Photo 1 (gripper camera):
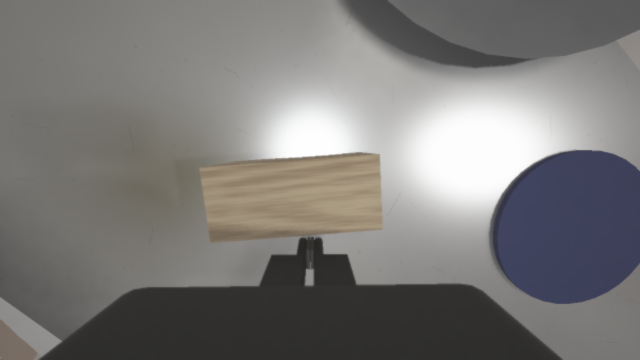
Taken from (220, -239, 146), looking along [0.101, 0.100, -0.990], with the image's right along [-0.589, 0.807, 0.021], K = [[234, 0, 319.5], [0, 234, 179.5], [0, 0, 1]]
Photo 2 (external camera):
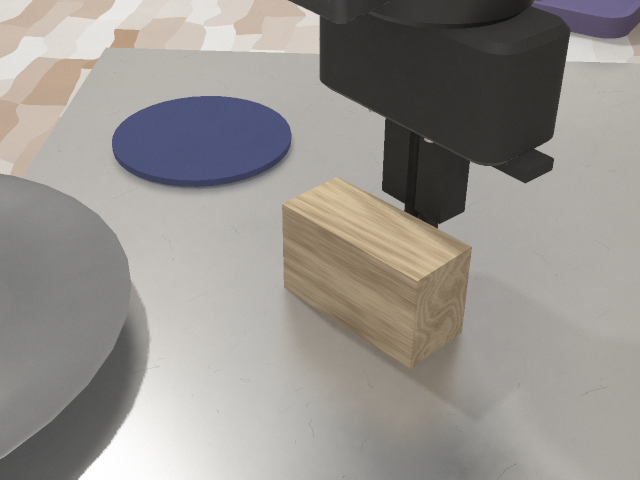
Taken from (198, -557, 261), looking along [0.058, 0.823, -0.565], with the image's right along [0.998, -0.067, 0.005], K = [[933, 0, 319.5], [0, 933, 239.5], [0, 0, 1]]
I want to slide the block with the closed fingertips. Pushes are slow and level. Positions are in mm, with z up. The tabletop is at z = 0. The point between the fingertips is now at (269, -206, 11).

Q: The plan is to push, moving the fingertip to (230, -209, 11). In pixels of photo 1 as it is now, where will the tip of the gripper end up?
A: (345, 191)

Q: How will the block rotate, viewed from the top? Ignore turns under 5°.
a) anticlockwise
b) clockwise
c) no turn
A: a

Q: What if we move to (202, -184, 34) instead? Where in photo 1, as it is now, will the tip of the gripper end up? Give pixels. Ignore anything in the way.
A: (425, 183)

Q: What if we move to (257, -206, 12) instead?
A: (322, 230)
